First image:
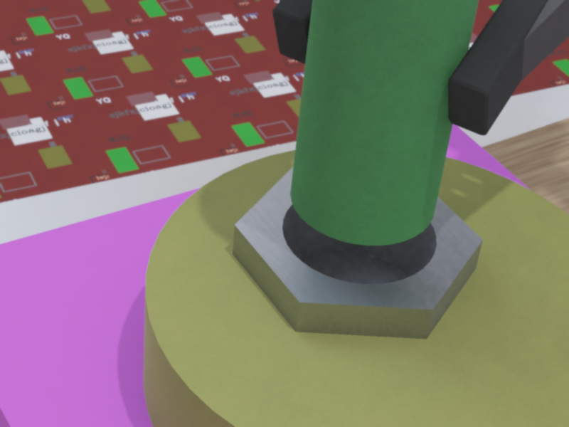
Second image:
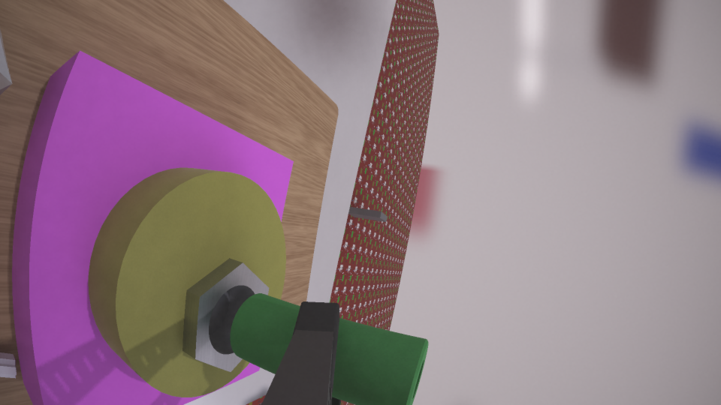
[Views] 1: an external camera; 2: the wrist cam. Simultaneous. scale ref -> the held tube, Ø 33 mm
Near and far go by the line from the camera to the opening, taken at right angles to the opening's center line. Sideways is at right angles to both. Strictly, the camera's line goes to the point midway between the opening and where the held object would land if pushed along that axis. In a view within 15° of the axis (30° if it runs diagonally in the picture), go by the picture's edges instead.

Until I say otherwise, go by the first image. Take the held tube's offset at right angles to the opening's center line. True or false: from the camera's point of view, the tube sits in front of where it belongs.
True
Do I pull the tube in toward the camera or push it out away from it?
Push it out away from the camera, 1 mm.
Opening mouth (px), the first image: (359, 232)
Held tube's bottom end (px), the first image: (362, 198)
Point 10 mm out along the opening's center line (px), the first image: (365, 198)
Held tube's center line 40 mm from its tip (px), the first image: (387, 46)
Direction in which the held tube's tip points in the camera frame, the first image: [-0.09, 0.79, 0.61]
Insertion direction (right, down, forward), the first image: [-0.09, 0.79, 0.61]
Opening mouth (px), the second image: (235, 320)
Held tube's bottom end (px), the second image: (253, 326)
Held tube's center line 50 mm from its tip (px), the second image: (353, 362)
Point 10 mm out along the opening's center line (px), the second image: (251, 327)
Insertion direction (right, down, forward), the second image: [-0.93, -0.13, 0.34]
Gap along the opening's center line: 11 mm
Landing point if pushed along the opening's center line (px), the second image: (236, 319)
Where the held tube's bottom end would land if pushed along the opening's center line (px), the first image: (356, 234)
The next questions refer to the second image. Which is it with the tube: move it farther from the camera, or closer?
Move it closer to the camera, 1 mm.
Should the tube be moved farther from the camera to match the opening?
No
